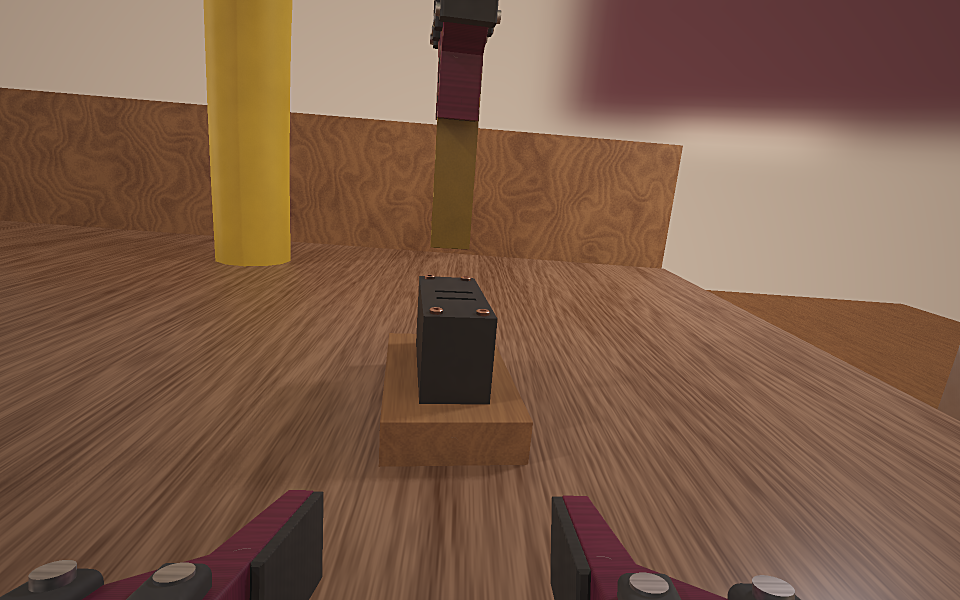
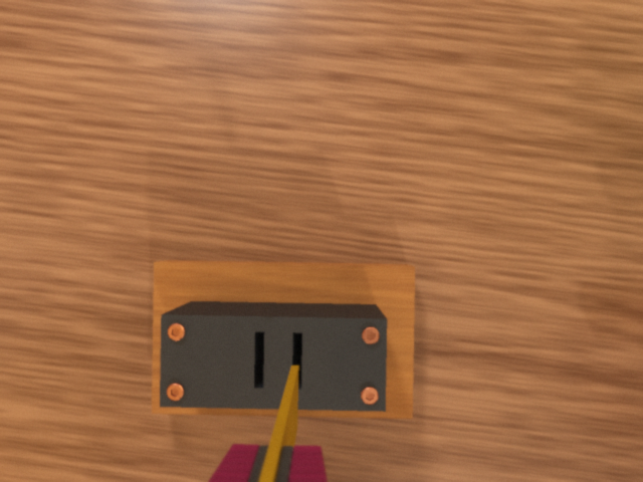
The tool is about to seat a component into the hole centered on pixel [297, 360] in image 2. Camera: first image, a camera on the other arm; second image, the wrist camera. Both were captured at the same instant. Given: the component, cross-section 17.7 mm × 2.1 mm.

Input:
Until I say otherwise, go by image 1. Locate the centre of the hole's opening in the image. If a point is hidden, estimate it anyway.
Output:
[456, 298]
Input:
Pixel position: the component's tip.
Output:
[449, 248]
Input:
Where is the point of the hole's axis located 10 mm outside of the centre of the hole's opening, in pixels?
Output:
[457, 278]
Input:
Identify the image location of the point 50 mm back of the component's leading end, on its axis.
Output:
[457, 133]
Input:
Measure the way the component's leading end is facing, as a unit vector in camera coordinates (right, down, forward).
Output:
[-0.08, 0.96, 0.26]
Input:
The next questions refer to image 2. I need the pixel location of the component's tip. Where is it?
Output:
[294, 395]
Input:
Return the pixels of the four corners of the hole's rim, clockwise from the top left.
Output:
[292, 332], [302, 332], [301, 388], [292, 388]
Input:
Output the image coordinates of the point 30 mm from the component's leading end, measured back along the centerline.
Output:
[286, 434]
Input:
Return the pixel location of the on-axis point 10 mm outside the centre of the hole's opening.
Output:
[295, 368]
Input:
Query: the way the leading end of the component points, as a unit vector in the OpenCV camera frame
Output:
[0.01, 0.00, 1.00]
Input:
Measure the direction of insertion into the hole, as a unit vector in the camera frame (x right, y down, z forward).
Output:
[0.01, 0.00, 1.00]
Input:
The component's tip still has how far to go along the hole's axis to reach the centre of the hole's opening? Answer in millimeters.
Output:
23.9 mm
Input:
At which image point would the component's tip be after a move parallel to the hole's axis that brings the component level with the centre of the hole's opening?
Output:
[298, 374]
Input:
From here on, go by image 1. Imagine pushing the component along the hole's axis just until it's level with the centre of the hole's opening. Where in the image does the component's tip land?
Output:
[446, 298]
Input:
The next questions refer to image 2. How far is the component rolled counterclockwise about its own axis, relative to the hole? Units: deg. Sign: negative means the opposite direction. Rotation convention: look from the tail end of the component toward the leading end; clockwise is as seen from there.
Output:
0
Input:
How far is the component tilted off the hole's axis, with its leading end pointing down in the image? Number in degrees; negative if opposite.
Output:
0
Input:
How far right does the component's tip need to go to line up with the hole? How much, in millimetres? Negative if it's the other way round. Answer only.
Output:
-0.5
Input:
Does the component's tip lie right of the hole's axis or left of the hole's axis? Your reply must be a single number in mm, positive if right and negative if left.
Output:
0.5
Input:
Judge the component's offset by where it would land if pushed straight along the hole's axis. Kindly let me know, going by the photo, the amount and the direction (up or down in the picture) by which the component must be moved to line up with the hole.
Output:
Up, 4.7 mm
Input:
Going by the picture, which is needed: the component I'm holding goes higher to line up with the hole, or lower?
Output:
higher
